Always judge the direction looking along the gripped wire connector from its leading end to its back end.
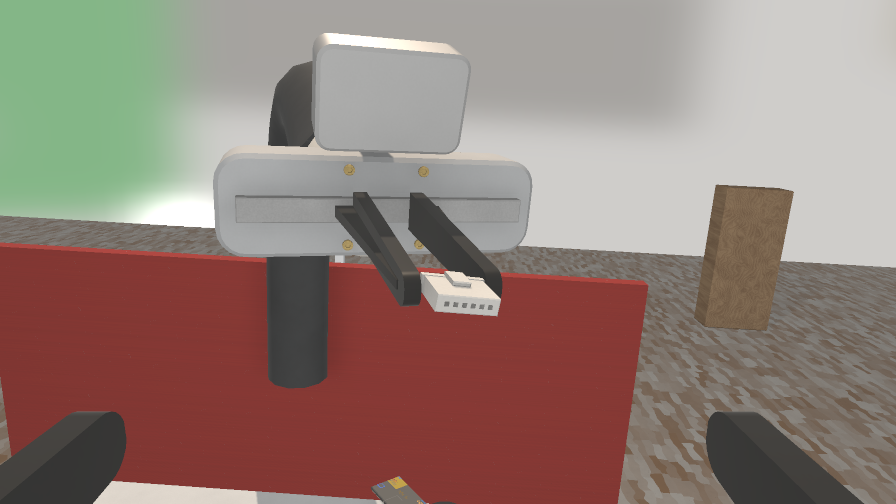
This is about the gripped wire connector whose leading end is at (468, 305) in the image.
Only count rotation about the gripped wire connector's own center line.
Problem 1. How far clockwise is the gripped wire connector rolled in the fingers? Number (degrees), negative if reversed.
7
